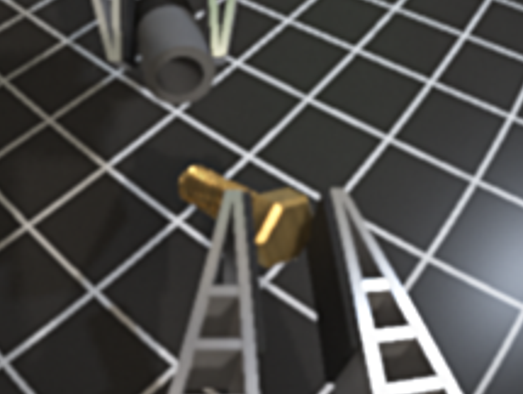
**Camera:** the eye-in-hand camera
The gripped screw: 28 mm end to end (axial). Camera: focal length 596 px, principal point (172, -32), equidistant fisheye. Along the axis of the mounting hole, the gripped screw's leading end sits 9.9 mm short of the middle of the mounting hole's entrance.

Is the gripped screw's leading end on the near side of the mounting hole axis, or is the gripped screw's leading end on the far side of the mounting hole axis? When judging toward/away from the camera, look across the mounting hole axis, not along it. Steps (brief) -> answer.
Tip at (193, 183), mounting hole at (180, 76)
Gap along the axis ≈ 9.9 mm
Pushed straight in, it lands at (185, 152)
Its miss has a component of 74.9 px to the far side
Scale that way ≈ 3.72 px/mm
Offset = 74.9 / 3.72 = 20.1 mm
Answer: far side

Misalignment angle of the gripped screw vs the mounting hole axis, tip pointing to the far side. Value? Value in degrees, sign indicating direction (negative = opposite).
13

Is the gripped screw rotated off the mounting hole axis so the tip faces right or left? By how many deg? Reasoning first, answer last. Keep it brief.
Tip at (193, 183)
20 mm back along its center line: (258, 217)
If it were straight, that would be at (213, 256)
The difference has a component of 54.3 px right
At about 5.57 px/mm, that's 54.3 / 5.57 = 9.7 mm
Its back end leans asin(9.7 / 20) = 29° that way, so its tip points left
Answer: left, 29 degrees

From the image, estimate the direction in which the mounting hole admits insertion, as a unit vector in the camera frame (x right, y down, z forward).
[-0.15, -0.39, 0.91]
